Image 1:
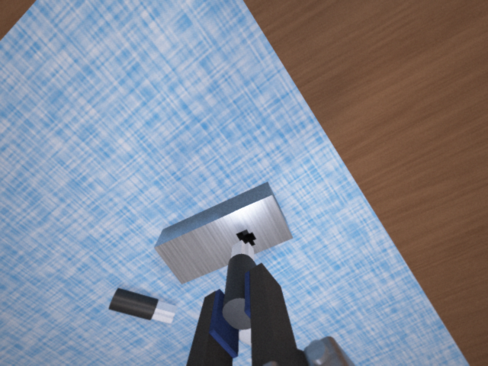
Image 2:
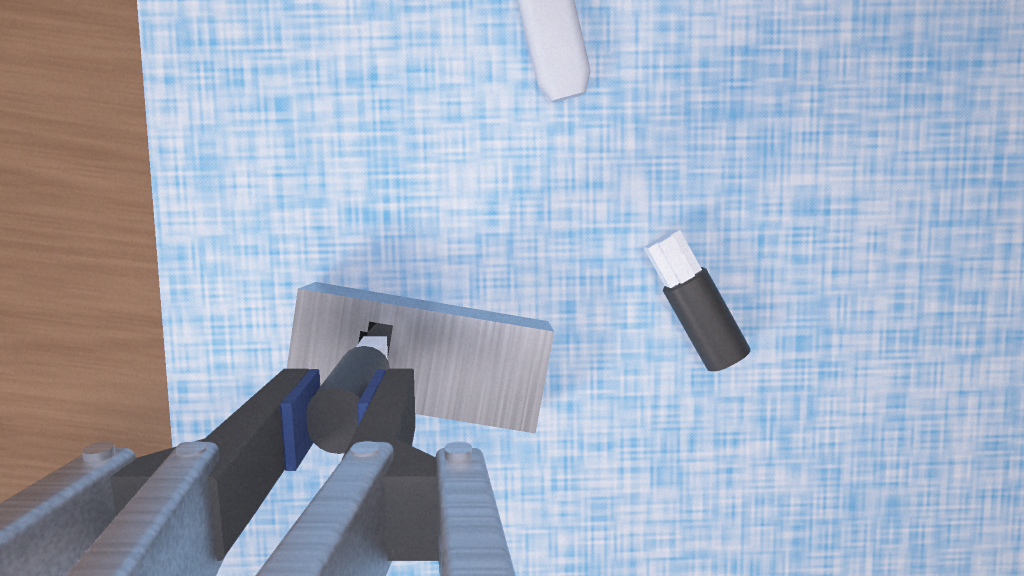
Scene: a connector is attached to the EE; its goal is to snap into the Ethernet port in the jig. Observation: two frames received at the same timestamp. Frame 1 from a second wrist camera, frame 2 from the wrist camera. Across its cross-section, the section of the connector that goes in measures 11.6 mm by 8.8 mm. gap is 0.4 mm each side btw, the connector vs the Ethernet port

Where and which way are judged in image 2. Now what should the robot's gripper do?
Tilt the connector's back end 6 degrees toward the top of the picture, pivoting on its tip. Twist it 10 degrees clockwise, as seen from its back end. Shift the connector 1.3 mm to the left and 1.5 mm toward the top of the picture. Then slide it straight in.

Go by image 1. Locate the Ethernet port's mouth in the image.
(245, 239)

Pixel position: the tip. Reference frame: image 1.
(243, 250)

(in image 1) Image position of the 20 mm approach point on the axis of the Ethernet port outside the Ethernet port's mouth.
(247, 261)

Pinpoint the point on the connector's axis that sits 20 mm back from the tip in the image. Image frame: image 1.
(242, 272)

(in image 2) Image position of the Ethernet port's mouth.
(377, 343)

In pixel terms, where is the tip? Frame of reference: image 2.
(376, 355)

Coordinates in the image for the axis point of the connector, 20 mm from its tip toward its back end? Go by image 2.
(361, 379)

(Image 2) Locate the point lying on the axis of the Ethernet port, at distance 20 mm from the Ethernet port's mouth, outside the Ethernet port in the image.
(365, 357)

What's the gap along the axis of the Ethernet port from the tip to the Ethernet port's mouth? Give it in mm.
11.0 mm

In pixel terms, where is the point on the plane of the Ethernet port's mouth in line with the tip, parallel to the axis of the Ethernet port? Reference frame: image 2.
(382, 348)

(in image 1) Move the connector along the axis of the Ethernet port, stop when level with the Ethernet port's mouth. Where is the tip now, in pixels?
(242, 238)

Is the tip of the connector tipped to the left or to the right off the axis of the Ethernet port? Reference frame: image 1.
Right

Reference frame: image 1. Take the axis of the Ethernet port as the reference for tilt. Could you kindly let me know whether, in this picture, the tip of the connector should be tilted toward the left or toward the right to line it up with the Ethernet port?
The tip should be tilted toward the left.
